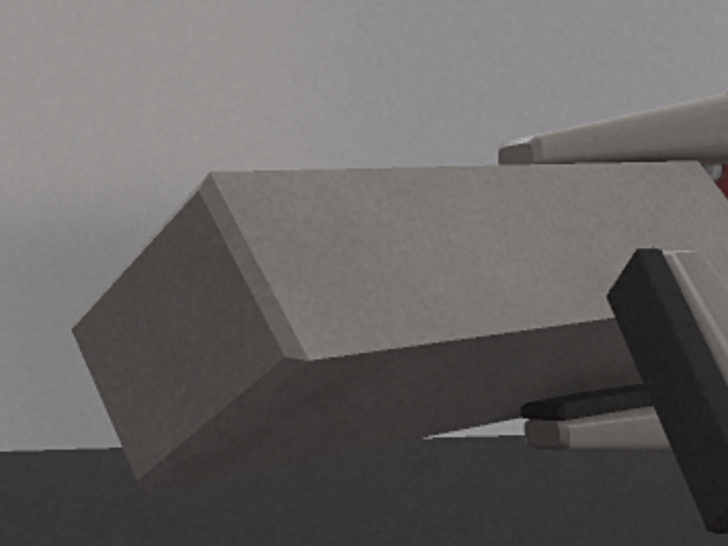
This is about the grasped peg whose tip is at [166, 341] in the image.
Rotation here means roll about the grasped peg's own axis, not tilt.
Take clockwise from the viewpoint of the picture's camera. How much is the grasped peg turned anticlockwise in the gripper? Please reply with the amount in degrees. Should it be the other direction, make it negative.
29
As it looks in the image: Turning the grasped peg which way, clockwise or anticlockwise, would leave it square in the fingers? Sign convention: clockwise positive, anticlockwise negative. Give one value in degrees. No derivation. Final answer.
29
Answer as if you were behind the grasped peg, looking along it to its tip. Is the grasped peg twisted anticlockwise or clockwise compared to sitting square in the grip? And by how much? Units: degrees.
clockwise, 29°
